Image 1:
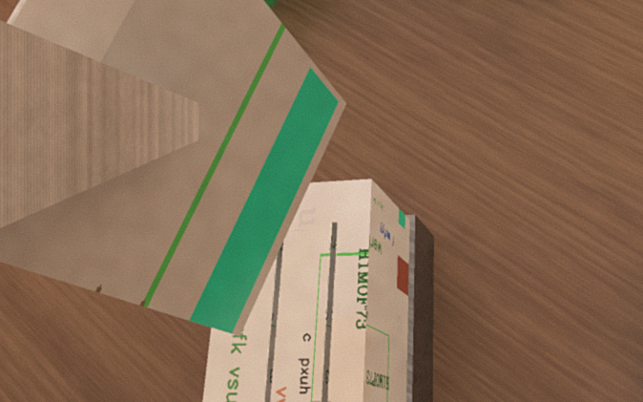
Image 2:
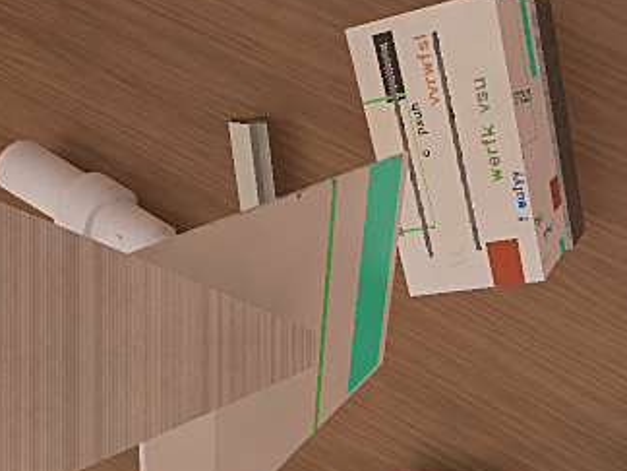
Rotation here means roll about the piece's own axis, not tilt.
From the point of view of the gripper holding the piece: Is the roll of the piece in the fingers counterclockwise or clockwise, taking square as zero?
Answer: Clockwise
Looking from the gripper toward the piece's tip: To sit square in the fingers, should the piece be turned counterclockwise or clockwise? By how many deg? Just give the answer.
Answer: Counterclockwise, 17°
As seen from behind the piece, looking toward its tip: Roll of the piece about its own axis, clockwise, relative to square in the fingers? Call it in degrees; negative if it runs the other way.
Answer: 17
